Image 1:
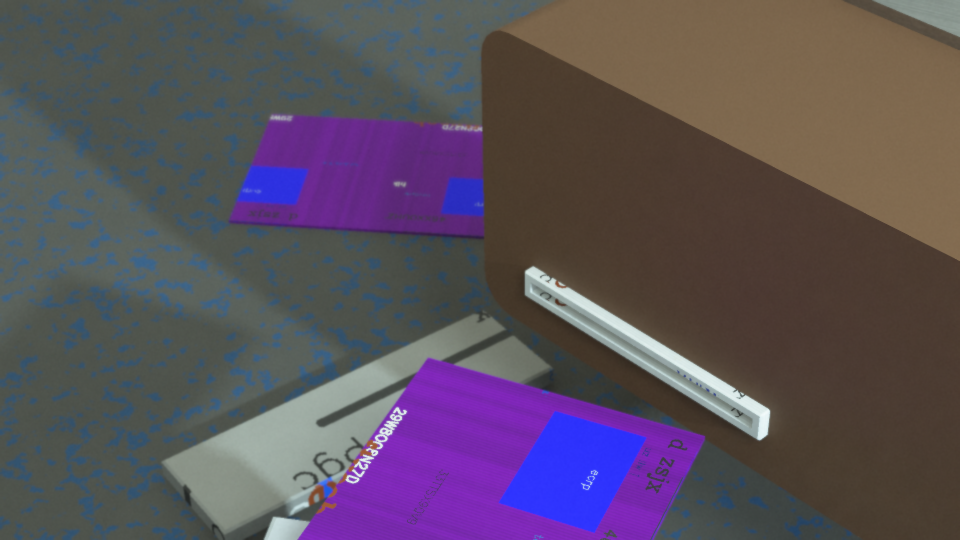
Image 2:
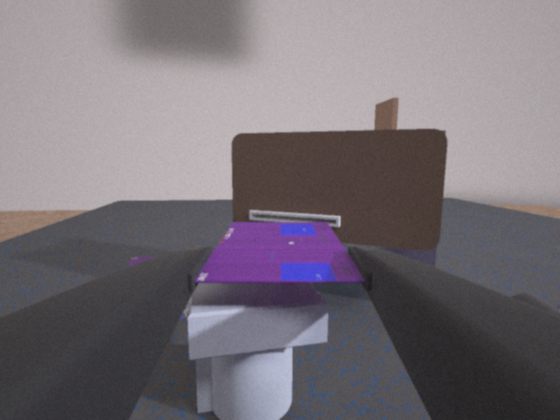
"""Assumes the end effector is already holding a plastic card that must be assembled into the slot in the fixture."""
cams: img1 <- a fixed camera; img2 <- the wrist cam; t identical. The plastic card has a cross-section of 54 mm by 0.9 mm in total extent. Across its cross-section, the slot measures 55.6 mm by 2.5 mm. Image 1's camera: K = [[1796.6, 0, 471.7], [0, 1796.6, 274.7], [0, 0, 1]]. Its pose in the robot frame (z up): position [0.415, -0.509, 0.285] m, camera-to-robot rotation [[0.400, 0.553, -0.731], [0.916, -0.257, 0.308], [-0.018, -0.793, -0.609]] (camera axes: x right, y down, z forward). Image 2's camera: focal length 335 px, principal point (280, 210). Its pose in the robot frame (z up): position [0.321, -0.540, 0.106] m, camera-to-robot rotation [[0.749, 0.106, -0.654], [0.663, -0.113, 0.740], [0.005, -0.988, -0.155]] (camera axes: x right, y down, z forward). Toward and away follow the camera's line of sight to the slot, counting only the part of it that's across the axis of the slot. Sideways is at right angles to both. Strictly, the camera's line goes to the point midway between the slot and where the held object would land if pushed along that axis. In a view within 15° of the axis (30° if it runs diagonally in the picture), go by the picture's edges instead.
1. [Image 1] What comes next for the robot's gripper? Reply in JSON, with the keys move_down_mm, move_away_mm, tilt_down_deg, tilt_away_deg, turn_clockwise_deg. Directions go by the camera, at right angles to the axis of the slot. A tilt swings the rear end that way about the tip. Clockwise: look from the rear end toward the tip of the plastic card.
{"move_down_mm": 0.7, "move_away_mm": 0.3, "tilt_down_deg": -18, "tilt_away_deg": 13, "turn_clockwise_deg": 0}
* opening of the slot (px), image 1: (635, 352)
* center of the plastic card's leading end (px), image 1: (562, 396)
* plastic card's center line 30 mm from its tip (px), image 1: (494, 507)
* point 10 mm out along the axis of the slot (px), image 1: (599, 377)
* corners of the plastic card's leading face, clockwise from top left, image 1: (435, 358), (697, 433), (697, 437), (435, 362)
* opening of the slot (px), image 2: (291, 218)
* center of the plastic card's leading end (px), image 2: (280, 223)
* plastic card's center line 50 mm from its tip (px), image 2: (280, 248)
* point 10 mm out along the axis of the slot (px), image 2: (286, 221)
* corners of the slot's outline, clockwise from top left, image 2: (251, 213), (336, 219), (336, 224), (251, 217)
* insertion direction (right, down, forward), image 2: [0.37, -0.14, 0.92]
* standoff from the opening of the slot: 19.1 mm
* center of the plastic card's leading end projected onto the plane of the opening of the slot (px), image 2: (291, 217)
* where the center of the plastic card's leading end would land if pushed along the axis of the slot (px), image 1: (634, 348)
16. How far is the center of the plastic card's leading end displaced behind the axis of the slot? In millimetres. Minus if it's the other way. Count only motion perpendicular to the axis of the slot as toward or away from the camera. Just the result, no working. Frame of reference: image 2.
0.0
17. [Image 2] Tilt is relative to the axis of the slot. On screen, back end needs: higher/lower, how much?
Higher, 11°
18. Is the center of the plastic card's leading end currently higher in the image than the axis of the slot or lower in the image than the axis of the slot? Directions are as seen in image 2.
higher
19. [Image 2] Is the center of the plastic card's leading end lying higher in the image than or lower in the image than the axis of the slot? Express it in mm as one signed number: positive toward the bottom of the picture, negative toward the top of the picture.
-0.8
